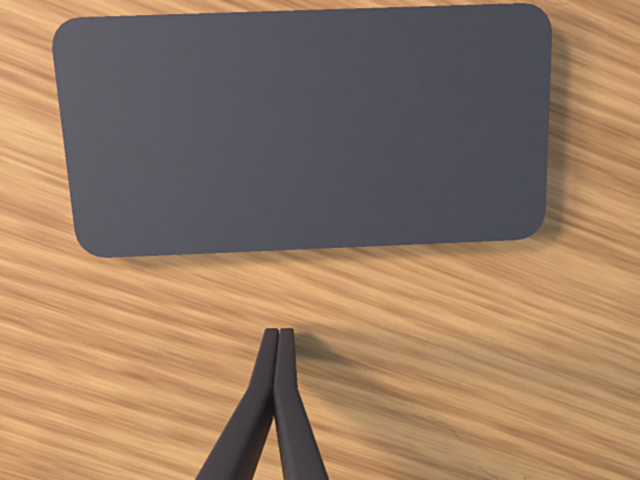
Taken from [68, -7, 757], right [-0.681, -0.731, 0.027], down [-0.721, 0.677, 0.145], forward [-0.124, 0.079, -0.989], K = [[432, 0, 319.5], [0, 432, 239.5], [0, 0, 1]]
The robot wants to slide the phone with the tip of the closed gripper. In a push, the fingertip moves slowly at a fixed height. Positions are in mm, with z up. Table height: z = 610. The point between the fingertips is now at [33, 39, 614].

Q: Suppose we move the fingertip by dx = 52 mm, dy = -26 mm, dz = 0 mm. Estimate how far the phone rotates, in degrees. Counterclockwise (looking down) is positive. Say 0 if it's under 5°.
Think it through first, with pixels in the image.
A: The push goes from [279, 344] to [226, 182].
In the image, it goes mostly up.
The center of mass is at [309, 135].
The push's line passes left of the center of mass.
Pushing up, left of the center of mass, turns it clockwise.
Answer: -18
